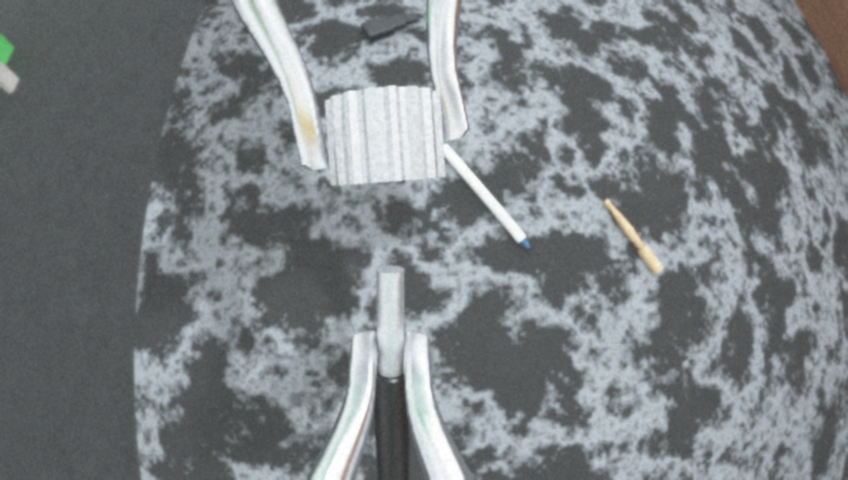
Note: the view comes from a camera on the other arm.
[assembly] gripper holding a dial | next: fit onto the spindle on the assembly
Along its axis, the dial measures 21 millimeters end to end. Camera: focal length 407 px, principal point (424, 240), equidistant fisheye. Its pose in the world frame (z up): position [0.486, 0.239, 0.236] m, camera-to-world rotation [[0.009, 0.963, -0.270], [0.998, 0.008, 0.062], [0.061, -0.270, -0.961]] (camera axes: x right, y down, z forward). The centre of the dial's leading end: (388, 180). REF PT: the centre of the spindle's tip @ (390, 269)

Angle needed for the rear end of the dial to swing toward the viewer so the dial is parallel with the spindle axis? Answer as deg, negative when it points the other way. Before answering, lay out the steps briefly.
If it were straight, the dial would be seen about 86° from end-on
It's seen about 89° from end-on
Its rear end leans 89 - 86 = 3° away from the viewer, so its leading end points toward the viewer
Final answer: 3
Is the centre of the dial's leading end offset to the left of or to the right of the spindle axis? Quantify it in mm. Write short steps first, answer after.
Leading end at (388, 180), spindle at (390, 269)
Gap along the axis ≈ 23.0 mm
Pushed straight on, it lands at (388, 267)
Its miss has a component of 2.2 px to the left
Scale that way ≈ 3.8 px/mm
Offset = 2.2 / 3.8 = 0.6 mm
Final answer: Left, 0.6 mm
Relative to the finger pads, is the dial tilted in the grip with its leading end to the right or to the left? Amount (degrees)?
Left, 8°
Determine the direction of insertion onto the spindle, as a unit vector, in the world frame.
[0.88, 0.00, -0.47]
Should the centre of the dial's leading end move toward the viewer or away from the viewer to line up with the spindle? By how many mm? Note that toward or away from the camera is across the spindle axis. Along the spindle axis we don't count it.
Toward, 2.4 mm
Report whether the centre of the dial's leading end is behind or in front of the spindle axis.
Behind
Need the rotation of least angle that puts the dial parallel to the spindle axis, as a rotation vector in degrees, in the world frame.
[-2, 3, -4]
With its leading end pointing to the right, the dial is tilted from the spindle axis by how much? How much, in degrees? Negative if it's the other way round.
5
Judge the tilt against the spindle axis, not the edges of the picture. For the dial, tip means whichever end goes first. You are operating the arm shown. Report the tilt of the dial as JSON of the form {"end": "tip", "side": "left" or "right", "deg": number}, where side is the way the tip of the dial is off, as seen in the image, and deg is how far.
{"end": "tip", "side": "right", "deg": 5}
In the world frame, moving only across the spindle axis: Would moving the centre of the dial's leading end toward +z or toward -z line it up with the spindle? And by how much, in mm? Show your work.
Move to the right ≈ 0.6 mm, along [-0.01, 1.00, -0.02]
Move away from the viewer ≈ -2.4 mm, along [-0.47, -0.02, -0.88]
z: 0.6 × -0.02 + -2.4 × -0.88 = 2.1 mm
Final answer: +z, 2.1 mm
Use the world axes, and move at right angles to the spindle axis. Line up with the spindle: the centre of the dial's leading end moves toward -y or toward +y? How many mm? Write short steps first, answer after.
Move to the right ≈ 0.6 mm, along [-0.01, 1.00, -0.02]
Move away from the viewer ≈ -2.4 mm, along [-0.47, -0.02, -0.88]
y: 0.6 × 1.0 + -2.4 × -0.02 = 0.6 mm
Final answer: +y, 0.6 mm
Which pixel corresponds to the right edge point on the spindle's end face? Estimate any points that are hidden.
(404, 269)
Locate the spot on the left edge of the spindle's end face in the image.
(376, 269)
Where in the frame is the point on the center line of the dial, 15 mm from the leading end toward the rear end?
(384, 122)
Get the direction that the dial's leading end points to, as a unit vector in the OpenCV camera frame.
[0.07, 0.98, 0.17]
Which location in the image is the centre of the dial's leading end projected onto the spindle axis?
(390, 180)
